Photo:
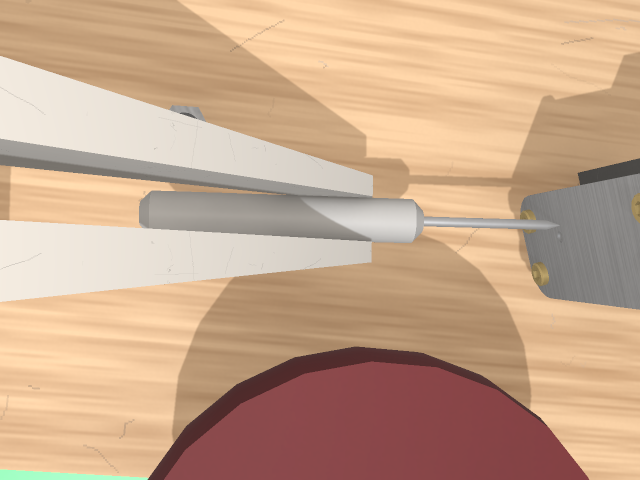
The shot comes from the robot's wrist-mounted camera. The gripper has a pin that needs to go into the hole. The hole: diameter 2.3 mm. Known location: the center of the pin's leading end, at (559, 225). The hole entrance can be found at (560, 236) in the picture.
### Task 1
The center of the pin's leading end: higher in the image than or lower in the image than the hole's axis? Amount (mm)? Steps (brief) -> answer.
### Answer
Tip at (559, 225), hole at (560, 236)
Gap along the axis ≈ 0.2 mm
Pushed straight in, it lands at (560, 225)
Its miss has a component of 11.4 px up in the image
Scale that way ≈ 5.02 px/mm
Offset = 11.4 / 5.02 = 2.3 mm
=> higher, 2.3 mm
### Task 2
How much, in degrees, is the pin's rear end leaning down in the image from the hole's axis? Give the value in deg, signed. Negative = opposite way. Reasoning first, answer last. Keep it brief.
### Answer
Tip at (559, 225)
50 mm back along its center line: (309, 218)
If it were straight, that would be at (316, 282)
The difference has a component of 64.3 px up in the image
At about 5.26 px/mm, that's 64.3 / 5.26 = 12.2 mm
Its rear end leans asin(12.2 / 50) = 14° that way, so its tip points down in the image
=> -14
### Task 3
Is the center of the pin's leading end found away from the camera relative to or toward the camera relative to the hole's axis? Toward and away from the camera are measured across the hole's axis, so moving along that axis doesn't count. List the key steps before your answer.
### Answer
Tip at (559, 225), hole at (560, 236)
Gap along the axis ≈ 0.2 mm
Pushed straight in, it lands at (560, 225)
Its miss has a component of 2.9 px toward the camera
Scale that way ≈ 2.31 px/mm
Offset = 2.9 / 2.31 = 1.3 mm
=> toward
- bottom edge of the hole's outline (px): (561, 242)
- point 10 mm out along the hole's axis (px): (513, 247)
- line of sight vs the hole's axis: 64°
